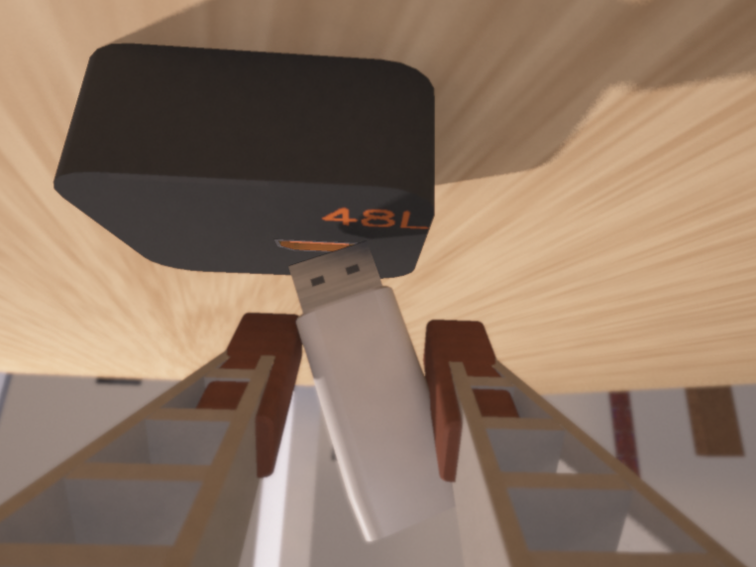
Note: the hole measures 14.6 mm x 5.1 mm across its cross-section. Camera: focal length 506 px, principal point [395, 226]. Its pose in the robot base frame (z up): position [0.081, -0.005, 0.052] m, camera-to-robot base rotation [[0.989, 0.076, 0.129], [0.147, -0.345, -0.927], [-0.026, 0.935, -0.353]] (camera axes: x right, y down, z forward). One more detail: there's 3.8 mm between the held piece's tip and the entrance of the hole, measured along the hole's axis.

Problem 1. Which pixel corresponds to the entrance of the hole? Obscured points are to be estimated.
[319, 246]
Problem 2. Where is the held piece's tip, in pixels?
[328, 256]
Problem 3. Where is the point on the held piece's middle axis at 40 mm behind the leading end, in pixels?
[407, 494]
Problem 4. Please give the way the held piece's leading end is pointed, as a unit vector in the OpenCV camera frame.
[-0.34, -0.89, 0.30]
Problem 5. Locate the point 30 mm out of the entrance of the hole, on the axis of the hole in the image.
[305, 414]
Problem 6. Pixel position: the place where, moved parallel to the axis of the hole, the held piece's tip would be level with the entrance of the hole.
[330, 235]
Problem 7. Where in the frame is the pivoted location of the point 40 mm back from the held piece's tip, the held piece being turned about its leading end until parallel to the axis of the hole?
[308, 514]
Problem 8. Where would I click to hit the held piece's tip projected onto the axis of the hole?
[317, 265]
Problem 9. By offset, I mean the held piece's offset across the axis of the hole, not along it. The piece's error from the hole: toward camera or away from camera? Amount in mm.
Toward camera, 6.5 mm.
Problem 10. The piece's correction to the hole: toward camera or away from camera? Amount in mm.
Away from camera, 6.5 mm.
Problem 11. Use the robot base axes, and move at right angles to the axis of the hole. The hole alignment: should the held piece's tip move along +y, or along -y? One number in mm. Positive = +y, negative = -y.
-6.5
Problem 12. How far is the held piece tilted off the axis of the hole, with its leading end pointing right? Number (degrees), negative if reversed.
-22
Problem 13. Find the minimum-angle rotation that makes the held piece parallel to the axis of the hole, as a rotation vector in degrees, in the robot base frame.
[1, -22, 0]
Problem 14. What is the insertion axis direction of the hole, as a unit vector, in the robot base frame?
[0.00, 0.00, -1.00]
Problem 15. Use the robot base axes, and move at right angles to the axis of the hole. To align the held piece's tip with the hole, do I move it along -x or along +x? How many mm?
-x, 1.9 mm
